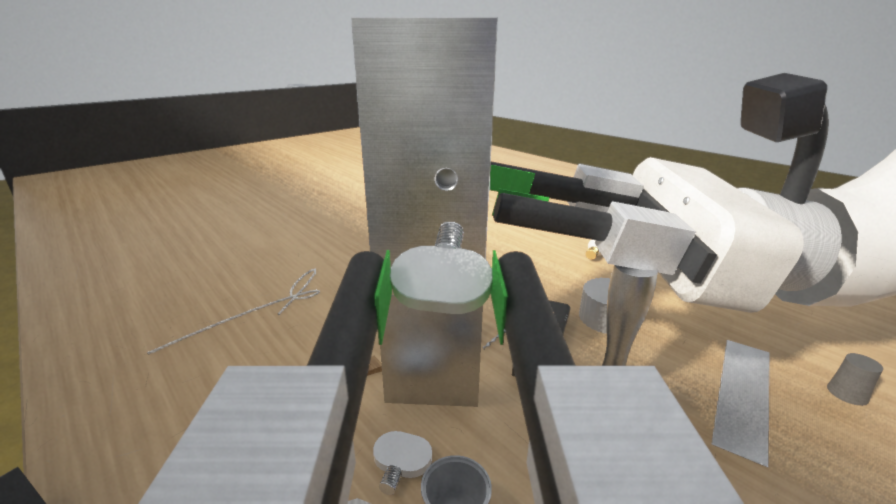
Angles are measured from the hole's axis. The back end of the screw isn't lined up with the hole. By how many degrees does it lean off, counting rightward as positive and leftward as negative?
-4.4°
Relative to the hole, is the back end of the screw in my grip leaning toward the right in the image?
No
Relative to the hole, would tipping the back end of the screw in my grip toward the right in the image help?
Yes
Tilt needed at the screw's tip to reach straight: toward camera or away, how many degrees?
Away, 20.9°
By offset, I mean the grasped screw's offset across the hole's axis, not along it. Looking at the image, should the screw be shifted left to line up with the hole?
Yes
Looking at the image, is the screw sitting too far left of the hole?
No
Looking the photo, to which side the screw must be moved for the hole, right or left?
Left
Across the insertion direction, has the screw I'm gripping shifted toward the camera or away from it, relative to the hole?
It has shifted away from the camera.
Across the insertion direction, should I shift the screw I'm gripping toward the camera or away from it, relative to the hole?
I should shift it toward the camera.
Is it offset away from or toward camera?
Away
